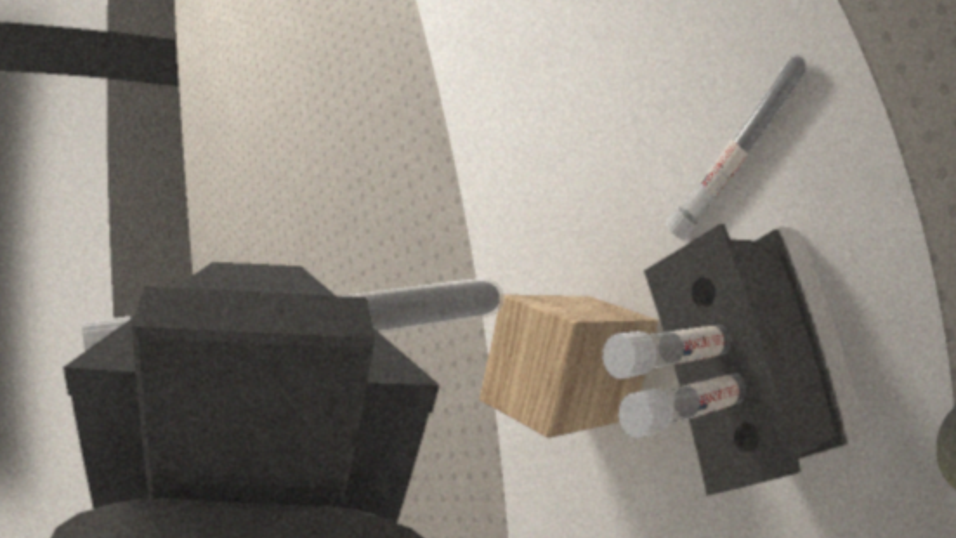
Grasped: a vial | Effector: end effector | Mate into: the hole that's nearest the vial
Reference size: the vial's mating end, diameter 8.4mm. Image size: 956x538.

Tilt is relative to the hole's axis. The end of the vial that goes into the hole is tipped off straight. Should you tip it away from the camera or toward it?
away
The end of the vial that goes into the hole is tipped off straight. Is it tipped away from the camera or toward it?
toward
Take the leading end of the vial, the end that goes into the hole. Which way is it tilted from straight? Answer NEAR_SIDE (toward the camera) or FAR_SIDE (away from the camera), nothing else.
NEAR_SIDE
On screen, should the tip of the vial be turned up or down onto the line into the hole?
down
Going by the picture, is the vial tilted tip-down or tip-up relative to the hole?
tip-up
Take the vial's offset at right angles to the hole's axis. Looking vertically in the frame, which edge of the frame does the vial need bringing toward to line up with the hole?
The bottom edge
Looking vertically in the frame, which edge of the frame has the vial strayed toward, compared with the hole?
The top edge
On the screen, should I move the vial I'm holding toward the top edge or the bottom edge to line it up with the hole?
bottom
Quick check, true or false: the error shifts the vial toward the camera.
False
